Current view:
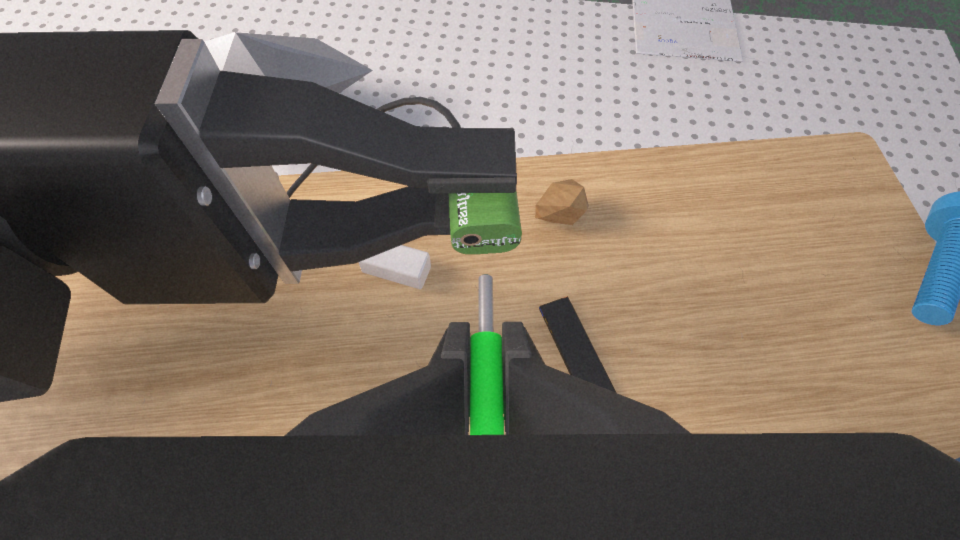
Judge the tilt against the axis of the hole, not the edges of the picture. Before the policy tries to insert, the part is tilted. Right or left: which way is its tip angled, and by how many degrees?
Right, 4 degrees
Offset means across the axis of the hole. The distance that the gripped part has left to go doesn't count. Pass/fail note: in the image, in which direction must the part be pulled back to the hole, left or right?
Left
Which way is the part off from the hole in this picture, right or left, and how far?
Right, 3.3 mm
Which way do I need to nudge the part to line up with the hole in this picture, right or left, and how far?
Left, 3.3 mm
